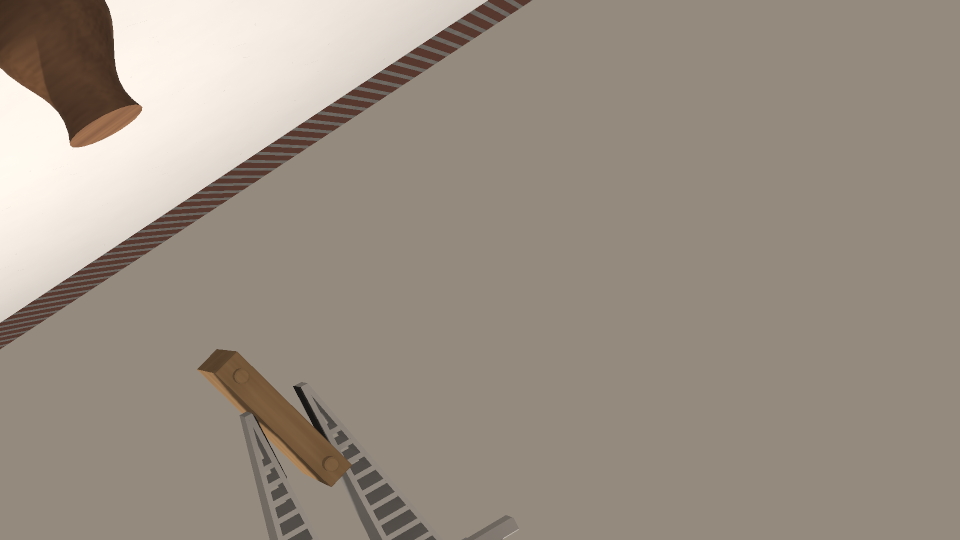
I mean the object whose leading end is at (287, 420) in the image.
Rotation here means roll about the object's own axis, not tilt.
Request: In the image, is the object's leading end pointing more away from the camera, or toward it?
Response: Toward
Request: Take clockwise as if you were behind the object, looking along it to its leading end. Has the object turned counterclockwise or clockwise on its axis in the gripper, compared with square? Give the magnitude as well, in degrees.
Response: 17.8° clockwise
